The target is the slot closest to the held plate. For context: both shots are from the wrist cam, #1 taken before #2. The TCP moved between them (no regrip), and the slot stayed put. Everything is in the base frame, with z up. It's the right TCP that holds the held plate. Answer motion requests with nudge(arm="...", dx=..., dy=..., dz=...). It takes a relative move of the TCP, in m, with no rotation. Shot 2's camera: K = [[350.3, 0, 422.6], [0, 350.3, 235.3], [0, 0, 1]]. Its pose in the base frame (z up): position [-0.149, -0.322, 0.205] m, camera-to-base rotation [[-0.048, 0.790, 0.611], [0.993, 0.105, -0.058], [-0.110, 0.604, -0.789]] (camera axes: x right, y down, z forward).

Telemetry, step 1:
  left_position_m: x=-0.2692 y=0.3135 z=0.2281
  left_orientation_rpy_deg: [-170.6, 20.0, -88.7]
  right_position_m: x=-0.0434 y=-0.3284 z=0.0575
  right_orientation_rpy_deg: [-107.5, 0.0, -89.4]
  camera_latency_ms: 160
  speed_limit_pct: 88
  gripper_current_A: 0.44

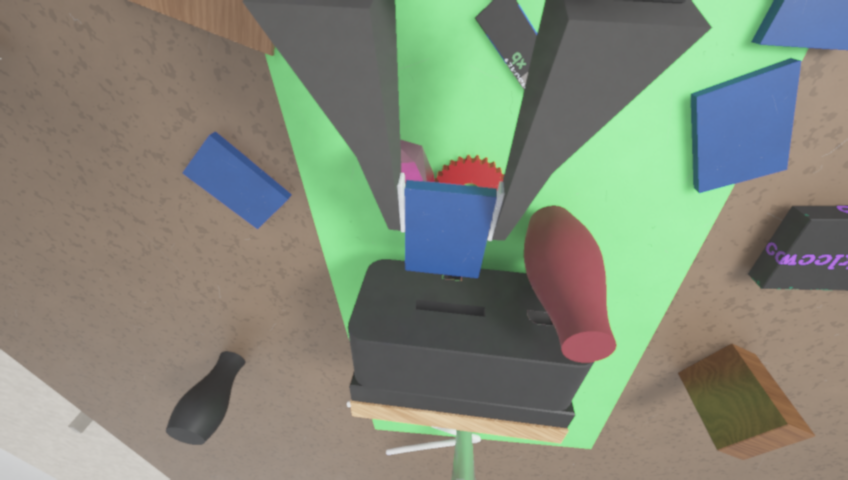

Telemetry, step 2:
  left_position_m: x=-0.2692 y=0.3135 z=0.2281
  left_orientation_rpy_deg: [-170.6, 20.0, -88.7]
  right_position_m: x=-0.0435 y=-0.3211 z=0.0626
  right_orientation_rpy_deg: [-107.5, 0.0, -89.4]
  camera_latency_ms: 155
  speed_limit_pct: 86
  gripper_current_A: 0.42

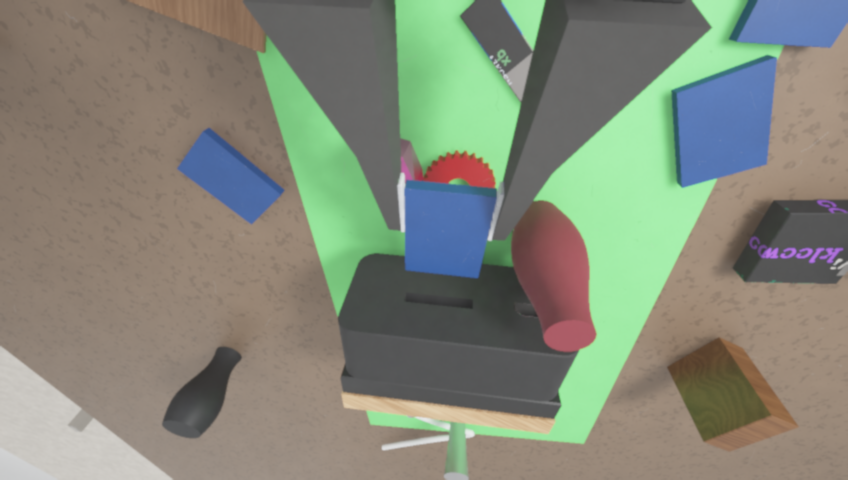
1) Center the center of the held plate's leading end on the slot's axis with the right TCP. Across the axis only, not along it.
nudge(arm="right", dx=0.0000, dy=0.0000, dz=-0.0002)
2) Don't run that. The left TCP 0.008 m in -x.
nudge(arm="left", dx=-0.0080, dy=0.0000, dz=0.0000)
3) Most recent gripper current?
0.42 A
